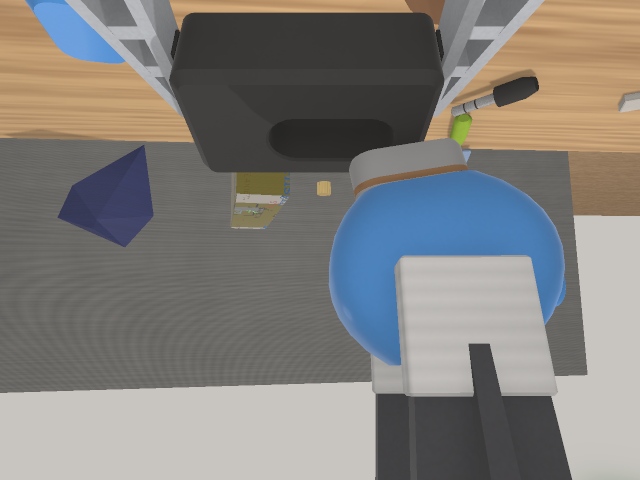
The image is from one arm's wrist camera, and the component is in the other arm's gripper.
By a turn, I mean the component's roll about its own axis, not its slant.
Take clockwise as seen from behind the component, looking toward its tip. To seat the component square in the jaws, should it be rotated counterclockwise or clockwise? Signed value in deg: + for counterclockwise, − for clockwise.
0
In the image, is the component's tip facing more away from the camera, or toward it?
away
